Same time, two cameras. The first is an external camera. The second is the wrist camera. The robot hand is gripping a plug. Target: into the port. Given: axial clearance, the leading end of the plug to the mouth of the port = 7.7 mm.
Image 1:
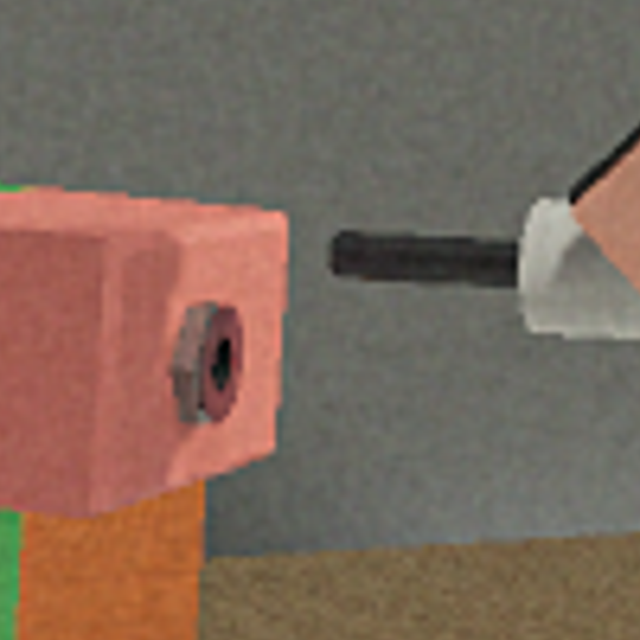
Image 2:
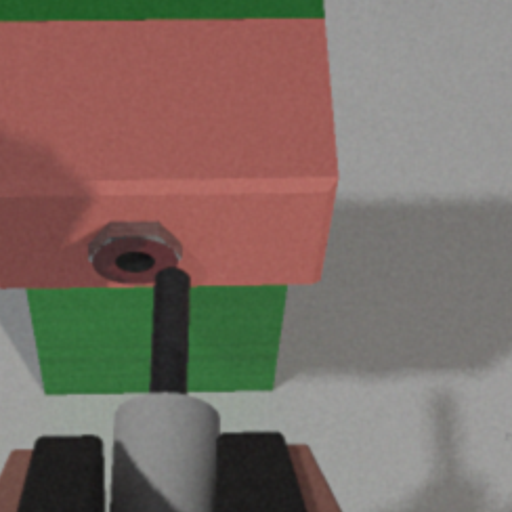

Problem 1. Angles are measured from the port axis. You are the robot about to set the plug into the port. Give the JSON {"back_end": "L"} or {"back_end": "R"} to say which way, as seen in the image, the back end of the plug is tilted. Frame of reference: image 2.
{"back_end": "L"}
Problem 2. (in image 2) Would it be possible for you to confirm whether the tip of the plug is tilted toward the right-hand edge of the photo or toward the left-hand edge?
It is tilted toward the right-hand edge.
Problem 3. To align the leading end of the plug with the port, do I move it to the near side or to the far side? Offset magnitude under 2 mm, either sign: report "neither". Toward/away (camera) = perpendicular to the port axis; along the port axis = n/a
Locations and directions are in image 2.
Far side
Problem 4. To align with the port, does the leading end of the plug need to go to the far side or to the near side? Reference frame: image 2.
Far side
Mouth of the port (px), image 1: x=222, y=364
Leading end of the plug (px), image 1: x=334, y=254
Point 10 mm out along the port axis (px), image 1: x=337, y=377
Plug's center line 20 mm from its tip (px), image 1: x=563, y=267
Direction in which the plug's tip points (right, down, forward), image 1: [-0.97, -0.06, 0.25]
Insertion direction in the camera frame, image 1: [-0.97, -0.10, 0.20]
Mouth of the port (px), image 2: x=135, y=261
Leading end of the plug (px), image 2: x=172, y=273
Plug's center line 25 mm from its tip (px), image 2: x=165, y=479
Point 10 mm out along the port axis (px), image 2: x=135, y=336
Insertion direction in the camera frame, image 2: [-0.03, -0.90, 0.43]
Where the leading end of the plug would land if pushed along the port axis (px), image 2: x=171, y=214
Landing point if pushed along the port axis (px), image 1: x=246, y=245
